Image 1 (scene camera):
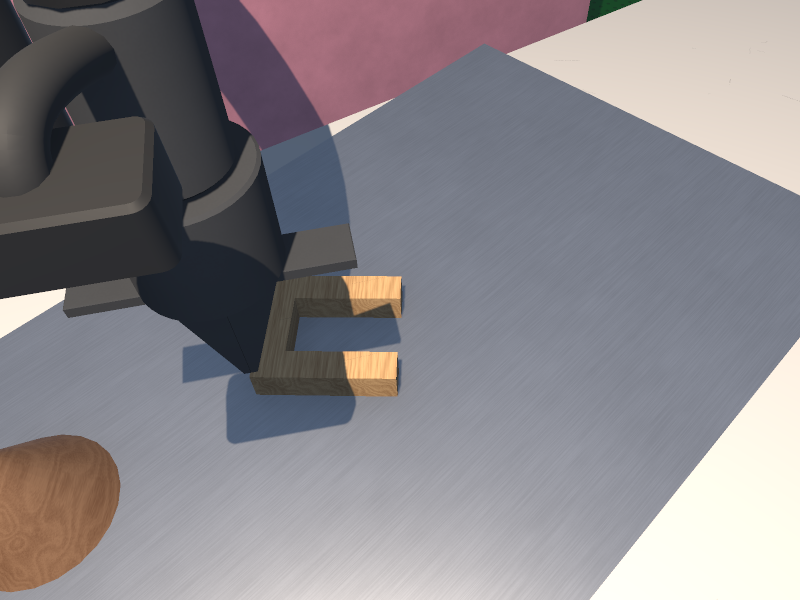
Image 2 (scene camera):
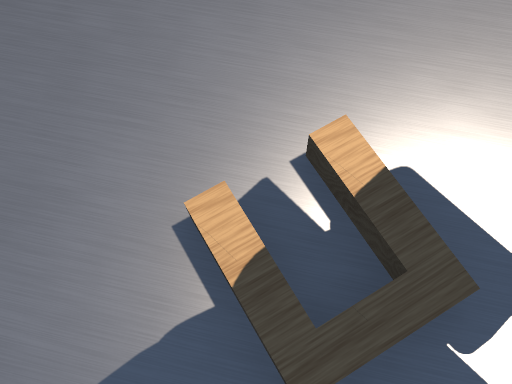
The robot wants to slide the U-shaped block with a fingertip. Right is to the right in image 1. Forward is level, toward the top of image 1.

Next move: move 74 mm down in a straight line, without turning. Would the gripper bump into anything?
Yes
